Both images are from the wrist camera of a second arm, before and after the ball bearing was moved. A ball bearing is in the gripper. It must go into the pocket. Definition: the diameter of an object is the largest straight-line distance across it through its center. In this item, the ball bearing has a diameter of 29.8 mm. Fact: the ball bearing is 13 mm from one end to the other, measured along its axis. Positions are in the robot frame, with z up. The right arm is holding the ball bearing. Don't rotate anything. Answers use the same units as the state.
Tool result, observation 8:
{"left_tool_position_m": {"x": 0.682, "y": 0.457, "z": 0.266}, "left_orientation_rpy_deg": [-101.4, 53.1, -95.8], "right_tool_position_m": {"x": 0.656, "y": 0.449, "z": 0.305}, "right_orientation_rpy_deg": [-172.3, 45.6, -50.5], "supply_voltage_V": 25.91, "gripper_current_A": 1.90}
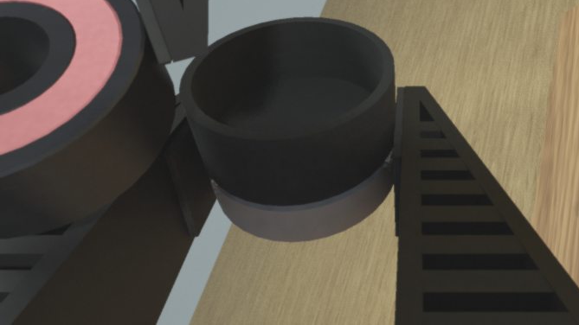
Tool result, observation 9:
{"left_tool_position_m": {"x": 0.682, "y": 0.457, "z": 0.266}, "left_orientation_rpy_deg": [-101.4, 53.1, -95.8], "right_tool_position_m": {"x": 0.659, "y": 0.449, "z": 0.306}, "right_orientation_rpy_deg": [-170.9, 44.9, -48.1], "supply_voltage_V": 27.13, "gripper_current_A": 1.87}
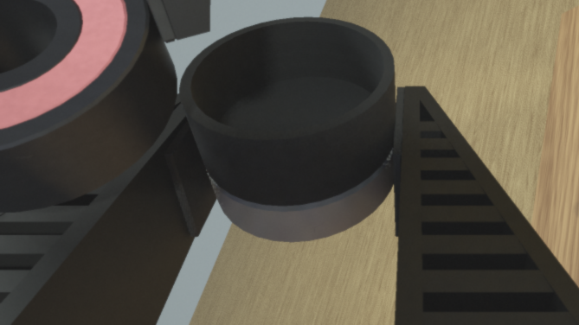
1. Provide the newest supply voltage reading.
27.13 V

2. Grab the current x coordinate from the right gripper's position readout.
0.659

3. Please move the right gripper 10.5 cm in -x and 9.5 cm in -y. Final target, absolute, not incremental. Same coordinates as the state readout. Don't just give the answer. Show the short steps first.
Now at {"x": 0.659, "y": 0.449, "z": 0.306}
Move by {"x": -0.105, "y": -0.095, "z": 0.000}
x: 0.659 - 0.105 = 0.554
y: 0.449 - 0.095 = 0.354
z: 0.306 + 0.000 = 0.306
=> {"x": 0.554, "y": 0.354, "z": 0.306}

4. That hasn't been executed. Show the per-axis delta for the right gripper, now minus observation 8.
{"x": 0.003, "y": 0.000, "z": 0.001}
